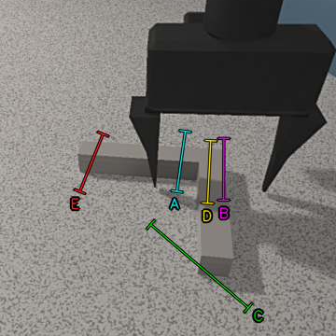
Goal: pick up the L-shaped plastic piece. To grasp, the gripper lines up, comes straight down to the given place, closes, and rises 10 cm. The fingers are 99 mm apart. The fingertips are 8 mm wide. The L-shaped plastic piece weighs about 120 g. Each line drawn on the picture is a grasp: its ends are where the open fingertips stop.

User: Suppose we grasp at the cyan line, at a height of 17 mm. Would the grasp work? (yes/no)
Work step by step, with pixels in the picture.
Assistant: Open fingertips: (176, 191) and (185, 131)
Way in: clear.
The fingers overlap it by 5 mm from their tips.
Width at the pads: 23 mm
Once gripped, the pads press on it head-on.
Weight: about 120 g
Center of mass: (175, 182), 31 mm horizontally from the middle of where it's gripped
The pads can hold that.
Answer: yes
